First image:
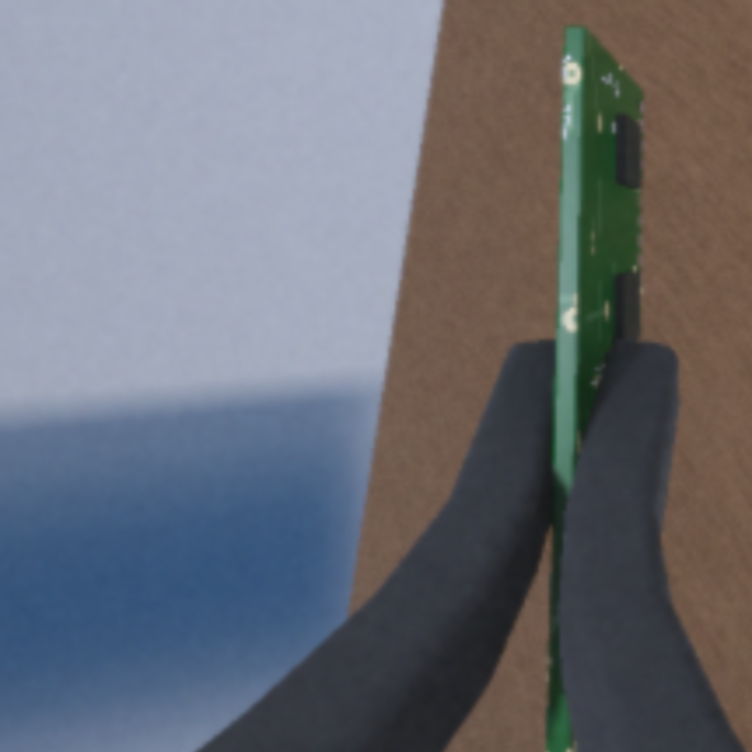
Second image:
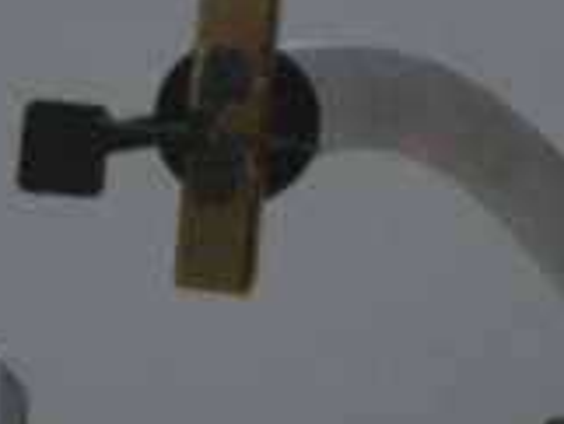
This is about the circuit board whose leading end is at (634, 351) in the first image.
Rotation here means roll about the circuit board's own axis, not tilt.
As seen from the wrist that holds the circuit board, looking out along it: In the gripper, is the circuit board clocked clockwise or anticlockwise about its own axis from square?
anticlockwise
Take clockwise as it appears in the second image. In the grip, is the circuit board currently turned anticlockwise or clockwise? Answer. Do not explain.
clockwise
